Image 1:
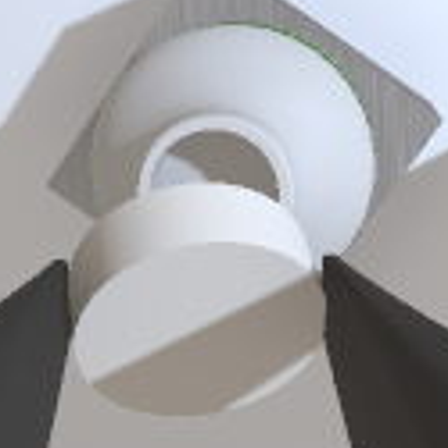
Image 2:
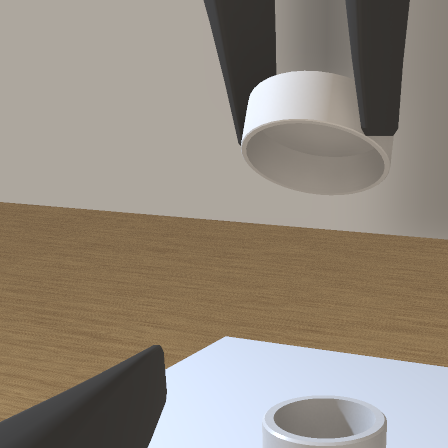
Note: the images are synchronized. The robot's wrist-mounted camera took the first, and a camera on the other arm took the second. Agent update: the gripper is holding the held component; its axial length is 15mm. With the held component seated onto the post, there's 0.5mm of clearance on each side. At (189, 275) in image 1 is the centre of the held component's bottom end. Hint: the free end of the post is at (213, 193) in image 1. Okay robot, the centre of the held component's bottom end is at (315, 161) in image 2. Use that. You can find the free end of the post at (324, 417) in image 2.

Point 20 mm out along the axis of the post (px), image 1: (203, 209)
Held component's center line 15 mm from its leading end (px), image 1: (202, 336)
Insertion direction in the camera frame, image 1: [0.12, -0.24, 0.96]
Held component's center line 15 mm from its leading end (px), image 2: (321, 115)
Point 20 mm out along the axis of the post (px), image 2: (325, 357)
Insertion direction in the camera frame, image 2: [-0.02, 0.95, 0.30]
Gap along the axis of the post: 78.9 mm
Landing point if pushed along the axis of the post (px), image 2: (313, 413)
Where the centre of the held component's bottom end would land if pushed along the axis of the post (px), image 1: (233, 194)
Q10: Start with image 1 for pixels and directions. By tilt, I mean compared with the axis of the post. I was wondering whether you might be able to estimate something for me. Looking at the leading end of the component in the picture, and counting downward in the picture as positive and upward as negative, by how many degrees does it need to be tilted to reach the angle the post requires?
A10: +29°
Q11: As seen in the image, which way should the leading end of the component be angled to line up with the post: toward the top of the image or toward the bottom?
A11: bottom
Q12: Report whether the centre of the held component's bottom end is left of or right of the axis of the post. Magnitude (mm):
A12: Right, 4.9 mm
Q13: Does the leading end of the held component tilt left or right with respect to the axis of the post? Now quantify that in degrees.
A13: Left, 15°
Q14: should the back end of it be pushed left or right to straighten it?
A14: left
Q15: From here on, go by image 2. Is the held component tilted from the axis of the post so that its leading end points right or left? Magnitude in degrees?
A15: Left, 7°
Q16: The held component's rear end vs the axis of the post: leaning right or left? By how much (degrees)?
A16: Right, 7°
